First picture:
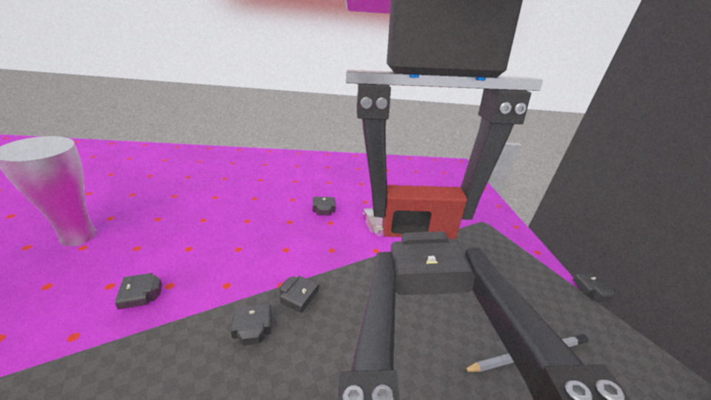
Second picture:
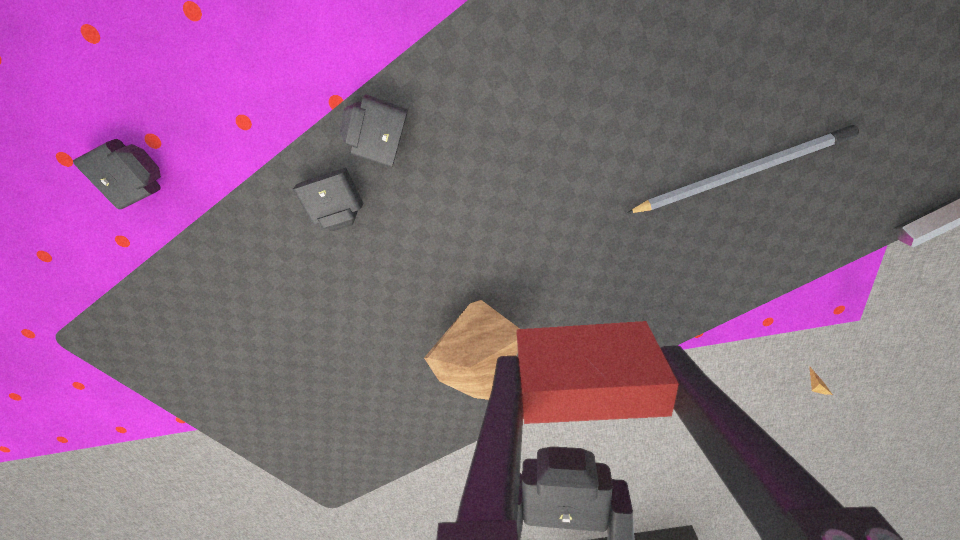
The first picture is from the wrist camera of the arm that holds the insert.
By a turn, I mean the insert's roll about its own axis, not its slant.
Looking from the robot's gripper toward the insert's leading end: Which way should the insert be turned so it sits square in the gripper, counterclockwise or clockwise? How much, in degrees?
0°
